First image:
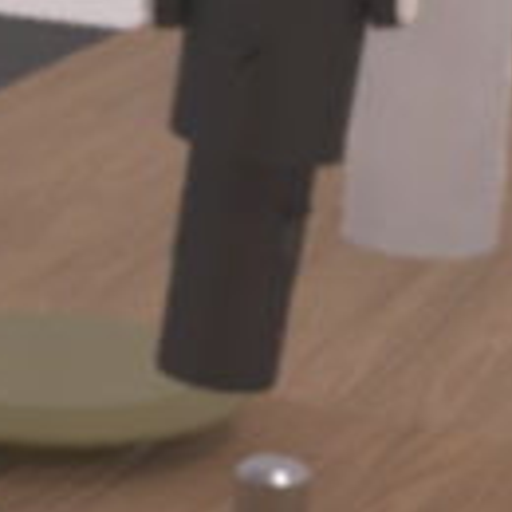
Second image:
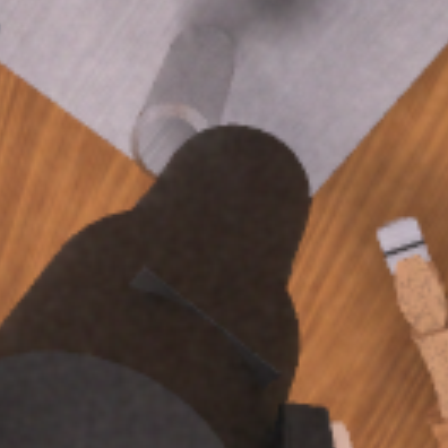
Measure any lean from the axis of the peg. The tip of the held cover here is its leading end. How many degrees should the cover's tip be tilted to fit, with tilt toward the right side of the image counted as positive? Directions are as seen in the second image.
-6.5°

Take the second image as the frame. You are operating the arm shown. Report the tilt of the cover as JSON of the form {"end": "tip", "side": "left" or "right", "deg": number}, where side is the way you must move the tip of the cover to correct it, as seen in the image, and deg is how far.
{"end": "tip", "side": "left", "deg": 6.5}

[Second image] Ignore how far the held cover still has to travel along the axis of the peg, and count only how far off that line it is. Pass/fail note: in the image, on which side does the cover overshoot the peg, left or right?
Right

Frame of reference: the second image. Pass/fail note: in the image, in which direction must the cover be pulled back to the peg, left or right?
Left

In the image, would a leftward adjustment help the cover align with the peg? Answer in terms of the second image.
Yes
